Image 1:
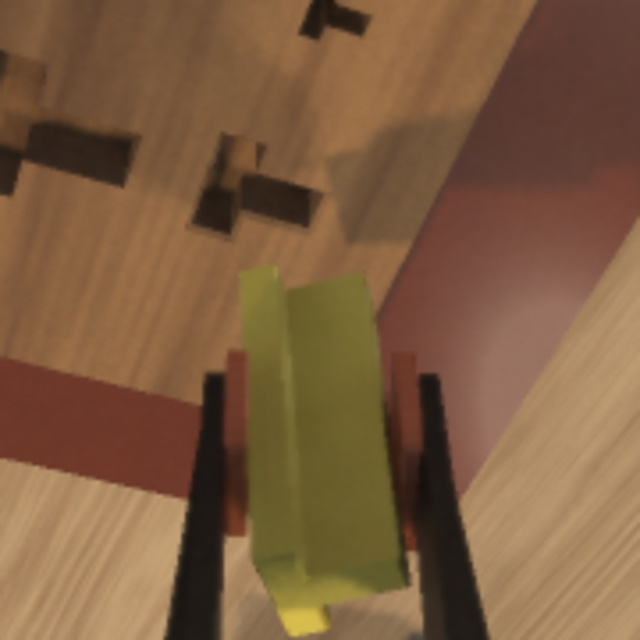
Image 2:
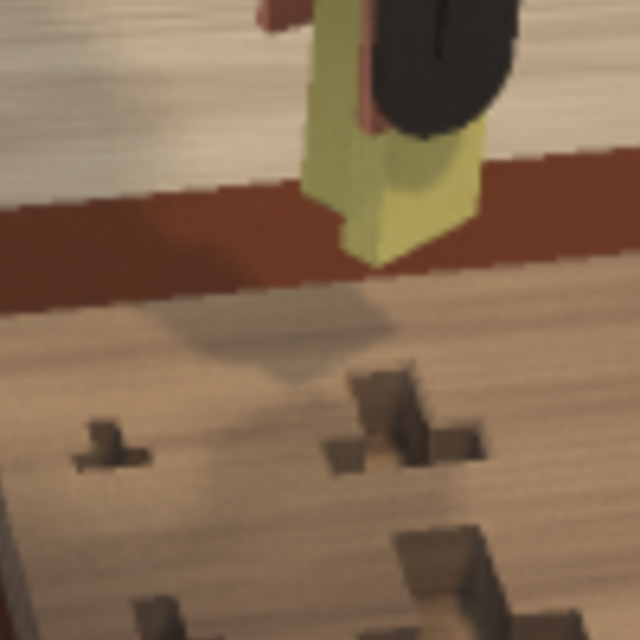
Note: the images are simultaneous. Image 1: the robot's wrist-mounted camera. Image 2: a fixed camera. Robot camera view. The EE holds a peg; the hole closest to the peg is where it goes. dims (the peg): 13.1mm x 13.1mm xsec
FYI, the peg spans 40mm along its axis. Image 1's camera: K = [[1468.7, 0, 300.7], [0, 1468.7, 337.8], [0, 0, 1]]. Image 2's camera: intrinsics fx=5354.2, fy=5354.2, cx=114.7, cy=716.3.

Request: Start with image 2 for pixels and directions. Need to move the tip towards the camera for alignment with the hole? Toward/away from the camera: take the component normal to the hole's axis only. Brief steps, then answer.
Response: Image 2: tip at [371, 215], hole at [394, 414]
Image 1: tip at [311, 296], hole at [262, 198]
Let g be the gap along the axis, d the offset away from image 2's camera, and s the offset to the right in image 2
s ≈ -3.1 mm
In image 2 it looks 17.5 mm out along the axis: 0.78 g + 0.62 d = 17.5
In image 1 it looks 5.6 mm across the axis (right is positive): 0.84 d - 0.54 s = 5.6
Solving: g = 18.7 mm, d = 4.7 mm
Answer: yes

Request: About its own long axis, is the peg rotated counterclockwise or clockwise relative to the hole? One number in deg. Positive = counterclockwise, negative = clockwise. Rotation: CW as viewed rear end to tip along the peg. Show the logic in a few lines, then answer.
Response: Across its tip, its midline runs from [320, 187] to [422, 243]
Matched to the hole, that would run from [356, 178] to [386, 252]
So it's rolled about 35° counterclockwise
Answer: 35
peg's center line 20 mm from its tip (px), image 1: [323, 431]
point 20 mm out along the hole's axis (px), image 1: [261, 304]
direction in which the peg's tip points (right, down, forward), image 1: [-0.06, -0.71, 0.70]
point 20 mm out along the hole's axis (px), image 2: [405, 236]
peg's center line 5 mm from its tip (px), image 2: [376, 166]
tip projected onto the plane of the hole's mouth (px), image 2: [362, 379]
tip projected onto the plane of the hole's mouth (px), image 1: [308, 199]
